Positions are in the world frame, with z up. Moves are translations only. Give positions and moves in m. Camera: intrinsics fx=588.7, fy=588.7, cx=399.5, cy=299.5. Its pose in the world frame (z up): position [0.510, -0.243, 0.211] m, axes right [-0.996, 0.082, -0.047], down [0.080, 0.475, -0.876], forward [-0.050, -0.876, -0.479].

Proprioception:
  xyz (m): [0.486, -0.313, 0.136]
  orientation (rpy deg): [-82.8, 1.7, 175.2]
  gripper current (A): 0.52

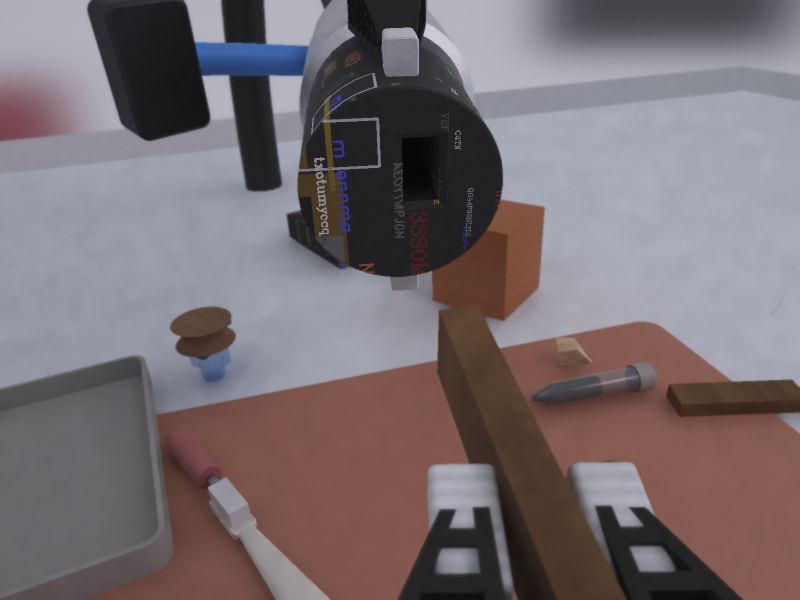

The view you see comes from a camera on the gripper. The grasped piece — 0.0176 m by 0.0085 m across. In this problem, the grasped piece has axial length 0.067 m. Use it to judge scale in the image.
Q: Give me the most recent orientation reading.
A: [-82.8, 1.7, 175.2]
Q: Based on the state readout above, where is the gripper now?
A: [0.486, -0.313, 0.136]
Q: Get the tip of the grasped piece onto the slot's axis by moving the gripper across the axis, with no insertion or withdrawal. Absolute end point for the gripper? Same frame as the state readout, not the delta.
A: [0.486, -0.312, 0.147]
